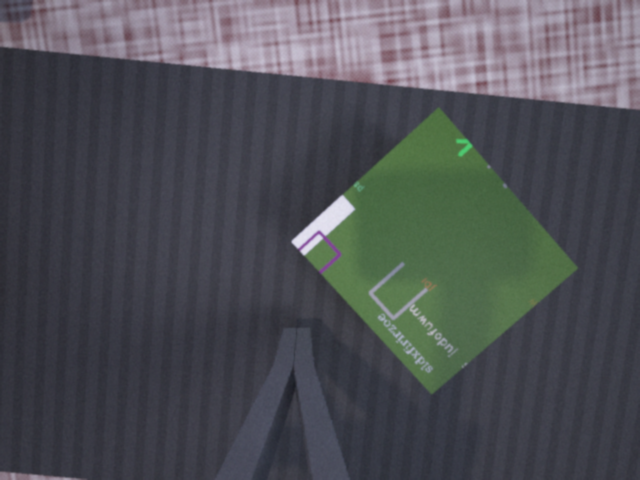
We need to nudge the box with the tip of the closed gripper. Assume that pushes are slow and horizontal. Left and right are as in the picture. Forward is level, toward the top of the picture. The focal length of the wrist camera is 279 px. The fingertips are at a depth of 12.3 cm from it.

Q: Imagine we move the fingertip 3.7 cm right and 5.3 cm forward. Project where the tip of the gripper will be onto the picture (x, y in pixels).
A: [382, 218]

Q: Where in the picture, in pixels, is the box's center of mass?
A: [414, 249]

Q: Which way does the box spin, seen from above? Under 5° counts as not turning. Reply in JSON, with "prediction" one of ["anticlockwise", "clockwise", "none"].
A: {"prediction": "clockwise"}
